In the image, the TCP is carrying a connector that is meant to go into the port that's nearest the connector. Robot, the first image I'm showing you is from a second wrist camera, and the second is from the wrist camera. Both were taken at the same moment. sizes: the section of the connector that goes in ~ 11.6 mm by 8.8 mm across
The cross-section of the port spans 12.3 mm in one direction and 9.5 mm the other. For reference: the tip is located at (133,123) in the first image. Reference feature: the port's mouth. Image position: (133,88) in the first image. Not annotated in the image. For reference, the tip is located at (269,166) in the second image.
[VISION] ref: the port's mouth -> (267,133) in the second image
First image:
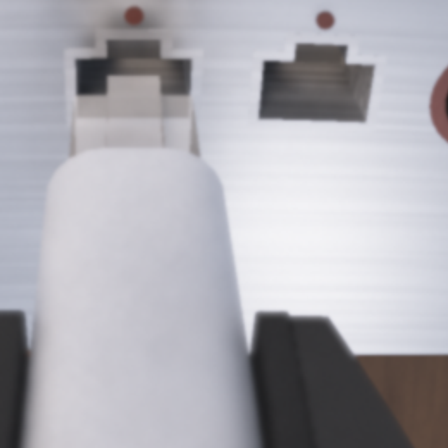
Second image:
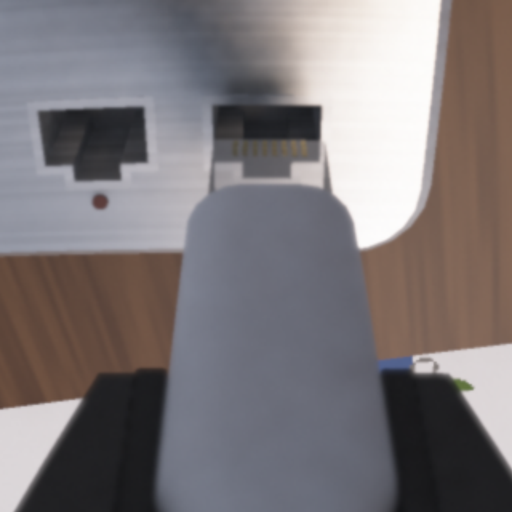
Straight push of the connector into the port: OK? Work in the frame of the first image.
Yes. It's lined up and straight, so push it straight in.

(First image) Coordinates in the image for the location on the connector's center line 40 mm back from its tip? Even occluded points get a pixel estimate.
(140,420)

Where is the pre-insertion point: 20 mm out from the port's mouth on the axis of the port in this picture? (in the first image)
(135,190)

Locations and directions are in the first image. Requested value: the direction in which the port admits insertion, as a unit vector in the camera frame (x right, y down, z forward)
[0.00, -0.68, 0.73]

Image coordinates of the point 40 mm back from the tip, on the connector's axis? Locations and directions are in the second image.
(274,436)

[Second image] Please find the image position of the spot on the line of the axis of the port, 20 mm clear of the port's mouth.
(269,224)

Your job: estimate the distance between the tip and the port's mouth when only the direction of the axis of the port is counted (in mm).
8 mm

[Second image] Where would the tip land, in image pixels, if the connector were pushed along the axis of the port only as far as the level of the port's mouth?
(268,134)

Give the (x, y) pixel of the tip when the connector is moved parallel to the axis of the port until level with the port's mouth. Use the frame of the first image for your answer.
(132,87)

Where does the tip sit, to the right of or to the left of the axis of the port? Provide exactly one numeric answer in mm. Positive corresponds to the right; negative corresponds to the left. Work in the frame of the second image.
0
